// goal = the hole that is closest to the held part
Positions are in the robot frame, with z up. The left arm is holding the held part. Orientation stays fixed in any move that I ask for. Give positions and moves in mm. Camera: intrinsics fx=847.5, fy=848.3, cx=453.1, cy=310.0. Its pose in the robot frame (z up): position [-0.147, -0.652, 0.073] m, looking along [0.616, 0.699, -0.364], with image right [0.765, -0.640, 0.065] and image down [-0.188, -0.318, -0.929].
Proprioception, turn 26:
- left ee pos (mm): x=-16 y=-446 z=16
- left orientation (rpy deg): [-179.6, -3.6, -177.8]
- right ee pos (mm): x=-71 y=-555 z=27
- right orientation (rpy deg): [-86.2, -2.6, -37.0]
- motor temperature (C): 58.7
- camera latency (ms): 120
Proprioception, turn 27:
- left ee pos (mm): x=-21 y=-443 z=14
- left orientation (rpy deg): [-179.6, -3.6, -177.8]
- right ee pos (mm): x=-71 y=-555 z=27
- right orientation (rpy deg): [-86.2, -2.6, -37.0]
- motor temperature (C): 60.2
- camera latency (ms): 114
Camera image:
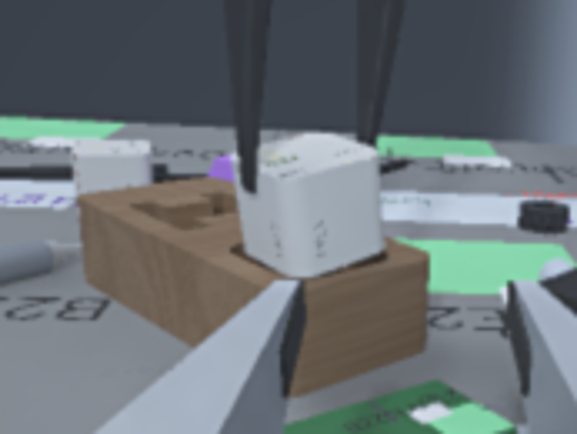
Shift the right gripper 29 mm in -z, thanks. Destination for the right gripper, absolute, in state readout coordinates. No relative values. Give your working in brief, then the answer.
Now at x=-71 y=-555 z=27
Move by x=0 y=0 z=-29
x: -71 + 0 = -71
y: -555 + 0 = -555
z: 27 - 29 = -2
So: x=-71 y=-555 z=-2
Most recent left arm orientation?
[-179.6, -3.6, -177.8]
